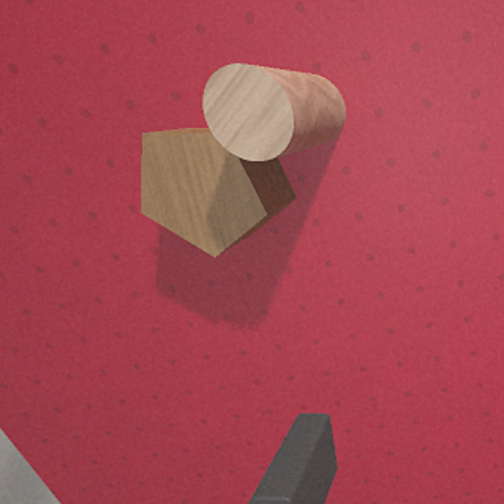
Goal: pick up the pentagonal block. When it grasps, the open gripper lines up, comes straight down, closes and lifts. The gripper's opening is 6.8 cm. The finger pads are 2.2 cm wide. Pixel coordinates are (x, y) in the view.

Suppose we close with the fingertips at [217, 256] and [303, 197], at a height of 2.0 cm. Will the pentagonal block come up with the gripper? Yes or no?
Yes
